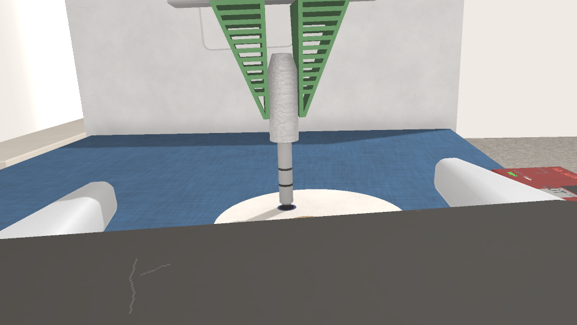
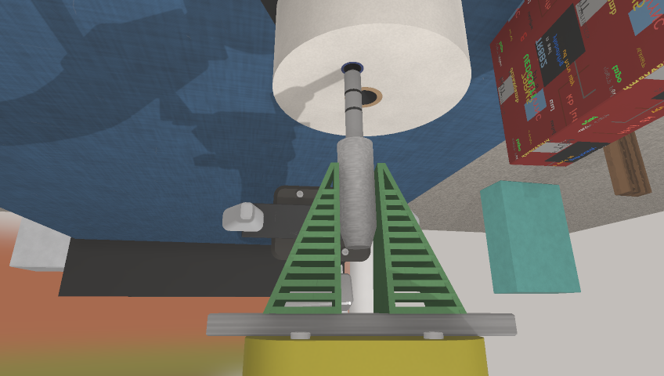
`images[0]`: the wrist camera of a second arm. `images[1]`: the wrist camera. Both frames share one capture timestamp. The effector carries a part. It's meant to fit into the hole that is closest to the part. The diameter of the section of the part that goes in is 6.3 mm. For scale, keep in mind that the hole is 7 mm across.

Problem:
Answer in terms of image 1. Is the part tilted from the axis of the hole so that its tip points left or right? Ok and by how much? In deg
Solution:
left, 1°
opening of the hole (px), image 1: (286, 207)
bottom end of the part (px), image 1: (286, 203)
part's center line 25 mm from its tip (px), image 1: (284, 150)
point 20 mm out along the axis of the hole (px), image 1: (285, 165)
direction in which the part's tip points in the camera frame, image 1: [0.03, 0.96, 0.26]
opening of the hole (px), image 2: (352, 68)
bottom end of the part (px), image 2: (352, 72)
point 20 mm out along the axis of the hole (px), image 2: (353, 114)
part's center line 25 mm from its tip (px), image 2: (354, 131)
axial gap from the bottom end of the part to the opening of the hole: 1.9 mm
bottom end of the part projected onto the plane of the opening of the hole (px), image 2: (352, 68)
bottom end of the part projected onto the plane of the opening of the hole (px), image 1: (286, 207)

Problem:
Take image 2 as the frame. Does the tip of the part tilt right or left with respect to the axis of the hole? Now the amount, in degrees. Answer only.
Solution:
0°
